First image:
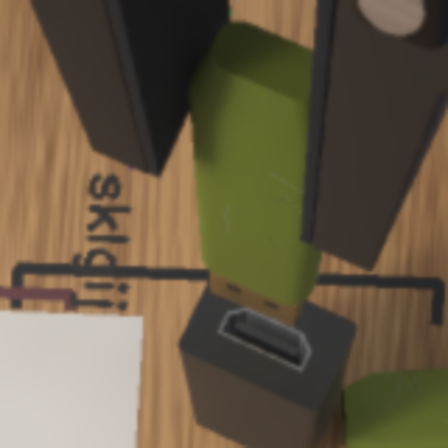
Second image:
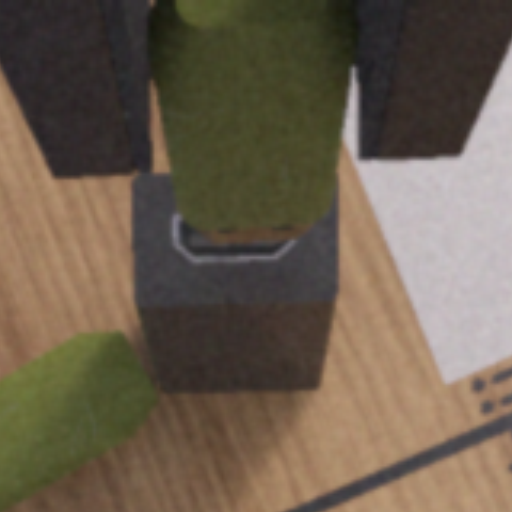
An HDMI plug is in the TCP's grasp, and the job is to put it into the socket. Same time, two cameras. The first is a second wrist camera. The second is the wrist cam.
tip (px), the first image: [258, 298]
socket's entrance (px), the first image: [267, 336]
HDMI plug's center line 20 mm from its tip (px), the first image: [261, 218]
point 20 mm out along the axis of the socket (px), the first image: [268, 275]
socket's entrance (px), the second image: [234, 236]
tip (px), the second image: [254, 222]
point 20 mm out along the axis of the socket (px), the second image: [230, 155]
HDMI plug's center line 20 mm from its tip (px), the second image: [253, 143]
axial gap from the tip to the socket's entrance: 7.7 mm
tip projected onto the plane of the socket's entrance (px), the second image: [255, 250]
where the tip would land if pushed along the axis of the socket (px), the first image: [258, 320]
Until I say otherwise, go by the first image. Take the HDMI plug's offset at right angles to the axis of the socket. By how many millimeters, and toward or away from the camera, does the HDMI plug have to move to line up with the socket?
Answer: 2.6 mm toward the camera.
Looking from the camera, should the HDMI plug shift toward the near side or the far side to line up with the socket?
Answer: Near side
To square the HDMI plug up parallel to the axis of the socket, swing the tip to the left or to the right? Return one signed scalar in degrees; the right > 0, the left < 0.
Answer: 1.2
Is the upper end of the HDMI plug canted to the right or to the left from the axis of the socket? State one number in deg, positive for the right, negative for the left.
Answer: 1.2
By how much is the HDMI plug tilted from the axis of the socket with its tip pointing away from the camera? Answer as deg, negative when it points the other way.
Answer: -2.6
